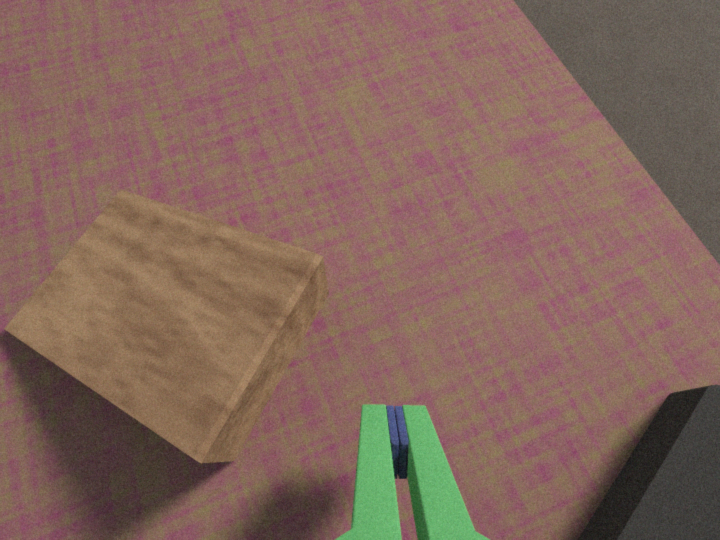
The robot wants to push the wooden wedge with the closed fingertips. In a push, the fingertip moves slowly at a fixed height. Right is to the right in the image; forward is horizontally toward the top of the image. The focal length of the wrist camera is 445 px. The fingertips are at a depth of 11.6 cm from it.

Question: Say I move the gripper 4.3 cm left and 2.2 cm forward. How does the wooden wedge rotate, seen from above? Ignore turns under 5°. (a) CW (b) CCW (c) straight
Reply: c

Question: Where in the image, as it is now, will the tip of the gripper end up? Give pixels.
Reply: [235, 339]

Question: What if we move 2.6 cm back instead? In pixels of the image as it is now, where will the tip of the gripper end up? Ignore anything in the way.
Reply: [396, 537]

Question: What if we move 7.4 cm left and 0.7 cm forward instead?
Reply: [113, 393]
